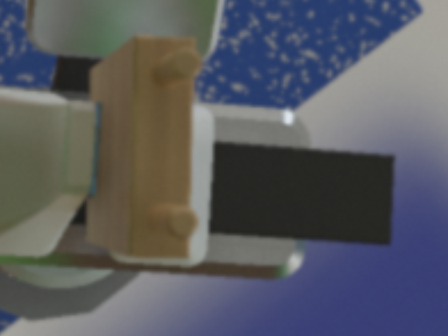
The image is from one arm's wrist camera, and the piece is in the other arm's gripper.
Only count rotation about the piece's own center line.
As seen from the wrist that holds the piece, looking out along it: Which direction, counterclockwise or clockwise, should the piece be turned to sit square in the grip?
Counterclockwise
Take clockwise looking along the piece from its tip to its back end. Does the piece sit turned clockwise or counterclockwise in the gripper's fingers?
Counterclockwise
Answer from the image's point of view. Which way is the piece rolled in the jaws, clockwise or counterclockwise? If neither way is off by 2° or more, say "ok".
Counterclockwise
